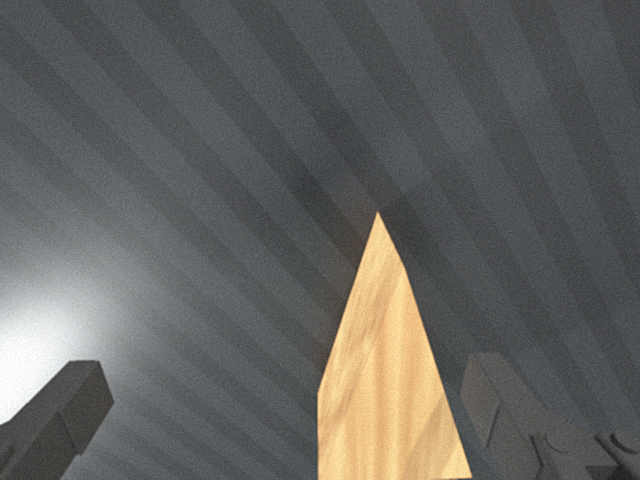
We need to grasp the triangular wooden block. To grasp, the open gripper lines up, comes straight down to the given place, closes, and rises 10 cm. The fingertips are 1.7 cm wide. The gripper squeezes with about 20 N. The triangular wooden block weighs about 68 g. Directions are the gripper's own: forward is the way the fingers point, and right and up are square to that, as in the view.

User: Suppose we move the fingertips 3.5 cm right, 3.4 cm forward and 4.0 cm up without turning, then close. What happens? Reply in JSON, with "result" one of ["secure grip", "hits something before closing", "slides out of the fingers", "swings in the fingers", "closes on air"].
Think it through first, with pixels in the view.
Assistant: Open fingertips: [232, 217] and [546, 212]
Their height above the table: 1.0 cm
Way in: clear.
The fingers overlap it by 3.2 cm from their tips.
Width at the pads: 0.3 cm
Once gripped, the pads press on it about 15° from head-on.
Weight: about 68 g
Center of mass: [385, 377], 5.9 cm horizontally from the middle of where it's gripped
The pads can hold that.
Answer: {"result": "secure grip"}
